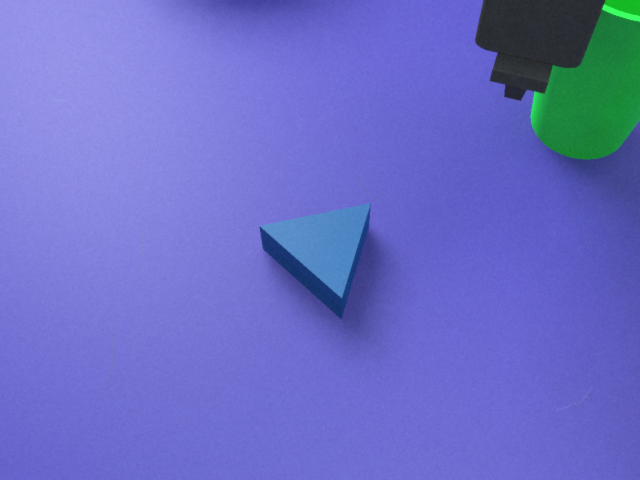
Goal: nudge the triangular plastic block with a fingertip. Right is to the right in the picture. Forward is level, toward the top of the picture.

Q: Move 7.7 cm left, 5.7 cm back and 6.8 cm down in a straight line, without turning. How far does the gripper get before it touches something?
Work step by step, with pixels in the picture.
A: Path of the gripper's tip: (515, 88) to (327, 294)
Height above the table: 7.0 cm to 0.2 cm
After 9.2 cm, a finger hits the triangular plastic block at (352, 261).
Answer: About 9.2 cm
